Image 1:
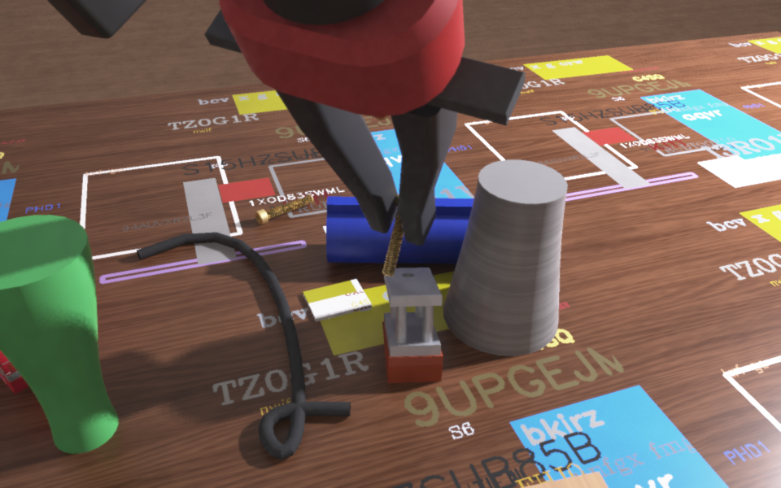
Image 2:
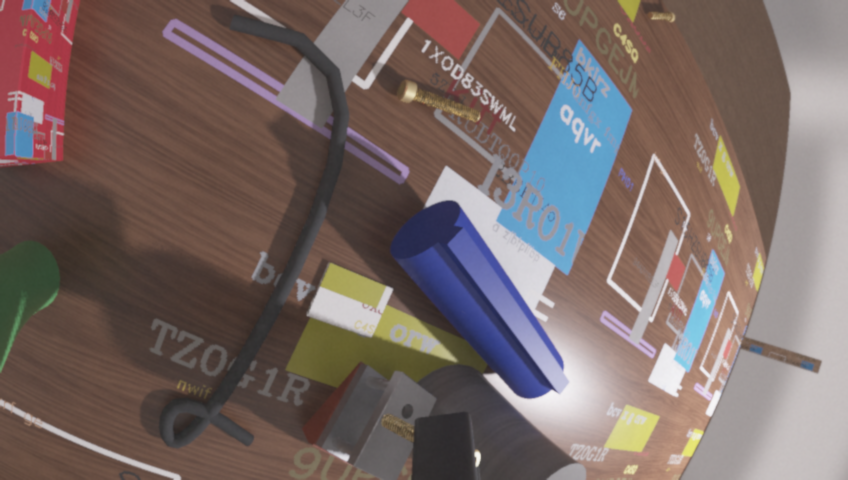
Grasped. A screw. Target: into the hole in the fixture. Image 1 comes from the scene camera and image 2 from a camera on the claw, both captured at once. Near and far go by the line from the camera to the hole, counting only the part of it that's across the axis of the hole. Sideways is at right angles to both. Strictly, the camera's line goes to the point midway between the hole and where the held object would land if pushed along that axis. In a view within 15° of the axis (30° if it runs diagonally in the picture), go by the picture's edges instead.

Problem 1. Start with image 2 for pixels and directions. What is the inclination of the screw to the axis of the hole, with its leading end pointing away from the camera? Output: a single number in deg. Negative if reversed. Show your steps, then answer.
If it were straight, the screw would be seen about 41° from end-on
It's seen about 52° from end-on
Its back end leans 52 - 41 = 11° further from the camera, so its leading end points nearer to the camera
So: -11

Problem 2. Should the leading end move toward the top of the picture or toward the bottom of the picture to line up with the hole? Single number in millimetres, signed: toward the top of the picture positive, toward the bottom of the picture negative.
5.9

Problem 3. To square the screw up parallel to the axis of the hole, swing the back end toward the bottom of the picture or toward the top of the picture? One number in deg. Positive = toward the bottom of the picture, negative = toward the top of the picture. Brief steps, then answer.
Leading end at [386, 419]
10 mm back along its center line: [405, 430]
If it were straight, that would be at [403, 425]
The difference has a component of 3.6 px toward the bottom of the picture
At about 2.66 px/mm, that's 3.6 / 2.66 = 1.4 mm
Its back end leans asin(1.4 / 10) = 8° that way, so its leading end points toward the top of the picture
So: -8

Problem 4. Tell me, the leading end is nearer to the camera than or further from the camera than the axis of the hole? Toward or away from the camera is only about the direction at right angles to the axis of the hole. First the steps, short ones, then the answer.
Image 2: leading end at [386, 419], hole at [407, 411]
Image 1: leading end at [388, 274], hole at [408, 275]
Let g be the gap along the axis, d the offset away from image 2's camera, and s the offset downward in image 2
s ≈ 5.9 mm
In image 2 it looks -6.7 mm out along the axis: 0.68 g + 0.73 d - 0.02 s = -6.7
In image 1 it looks -9.9 mm across the axis (right is positive): 0.95 d + 0.31 s = -9.9
Solving: g = 3.6 mm, d = -12.3 mm
So: Nearer
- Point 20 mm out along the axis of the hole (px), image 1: [408, 236]
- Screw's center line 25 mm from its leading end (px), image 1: [399, 226]
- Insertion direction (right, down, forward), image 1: [0.00, 0.97, 0.26]
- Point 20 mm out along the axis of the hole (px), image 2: [442, 421]
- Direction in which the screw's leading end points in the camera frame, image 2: [-0.76, -0.11, 0.64]
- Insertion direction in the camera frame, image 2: [-0.69, 0.10, 0.71]
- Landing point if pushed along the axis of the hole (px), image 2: [380, 418]
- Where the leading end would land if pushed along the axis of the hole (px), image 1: [388, 280]

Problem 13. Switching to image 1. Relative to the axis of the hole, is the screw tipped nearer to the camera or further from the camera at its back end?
Nearer

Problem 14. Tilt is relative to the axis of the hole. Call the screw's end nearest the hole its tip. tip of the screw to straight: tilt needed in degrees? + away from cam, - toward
-5°

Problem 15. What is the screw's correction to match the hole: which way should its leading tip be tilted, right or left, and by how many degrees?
Right, 12 degrees

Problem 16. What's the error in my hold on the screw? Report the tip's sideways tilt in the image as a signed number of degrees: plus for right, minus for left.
-12°
